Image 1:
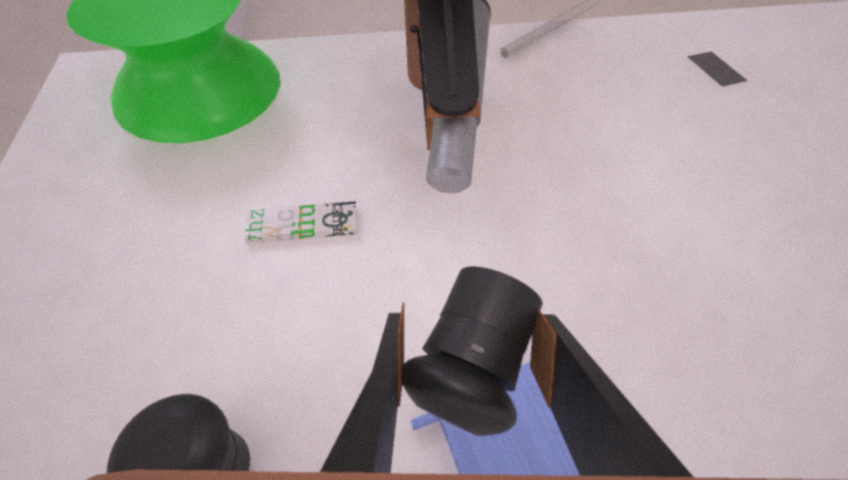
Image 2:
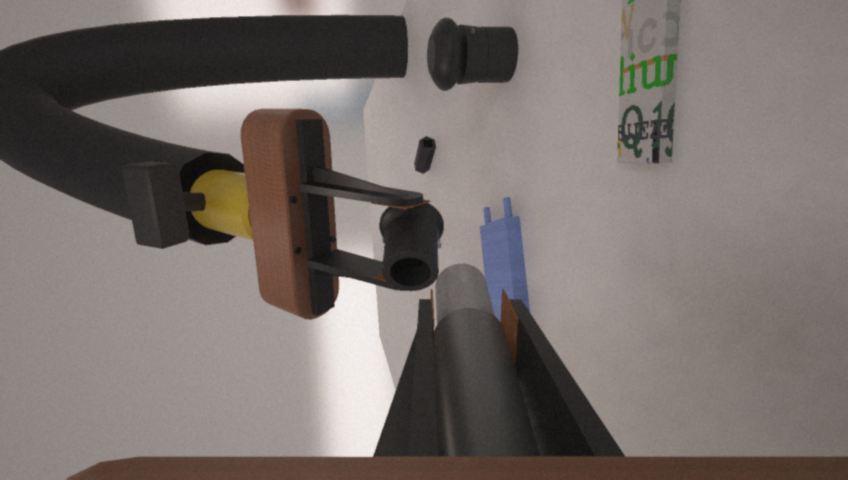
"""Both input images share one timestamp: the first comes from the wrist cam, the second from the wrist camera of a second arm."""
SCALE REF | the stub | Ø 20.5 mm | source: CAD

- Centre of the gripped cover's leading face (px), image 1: [500, 288]
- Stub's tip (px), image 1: [448, 184]
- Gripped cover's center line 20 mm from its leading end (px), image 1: [478, 340]
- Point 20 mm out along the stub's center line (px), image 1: [443, 224]
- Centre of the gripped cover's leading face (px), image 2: [410, 272]
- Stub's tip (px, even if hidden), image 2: [460, 283]
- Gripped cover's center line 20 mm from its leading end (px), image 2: [411, 247]
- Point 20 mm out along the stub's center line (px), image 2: [456, 261]
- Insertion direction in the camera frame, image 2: [0.00, 0.40, -0.92]
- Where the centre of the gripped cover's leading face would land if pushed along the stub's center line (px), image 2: [406, 330]
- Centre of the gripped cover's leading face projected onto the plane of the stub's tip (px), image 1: [507, 162]
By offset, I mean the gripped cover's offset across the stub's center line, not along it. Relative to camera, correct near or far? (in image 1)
Far
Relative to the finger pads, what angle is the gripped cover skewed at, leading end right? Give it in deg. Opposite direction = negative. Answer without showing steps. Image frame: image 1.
24
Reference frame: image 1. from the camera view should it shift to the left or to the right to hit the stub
to the left
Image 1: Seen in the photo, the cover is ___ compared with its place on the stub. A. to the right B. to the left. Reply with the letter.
A
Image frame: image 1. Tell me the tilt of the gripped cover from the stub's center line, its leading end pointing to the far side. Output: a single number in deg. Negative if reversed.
1
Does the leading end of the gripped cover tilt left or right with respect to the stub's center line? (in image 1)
Right
